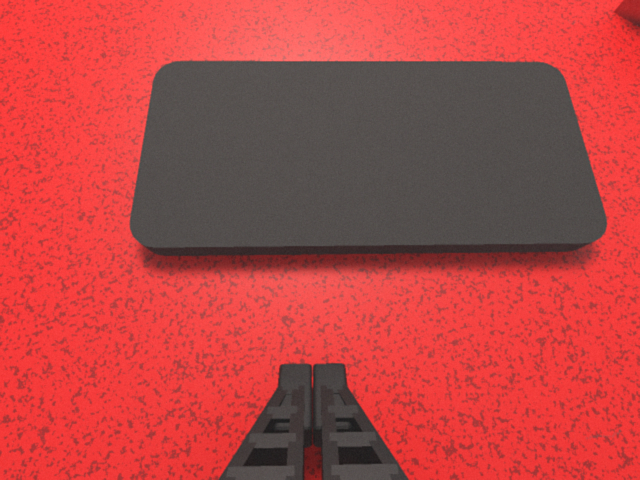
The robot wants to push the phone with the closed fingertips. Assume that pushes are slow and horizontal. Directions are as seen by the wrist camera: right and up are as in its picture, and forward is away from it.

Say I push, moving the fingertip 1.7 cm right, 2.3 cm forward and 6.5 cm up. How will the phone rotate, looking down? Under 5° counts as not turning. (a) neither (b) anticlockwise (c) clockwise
a
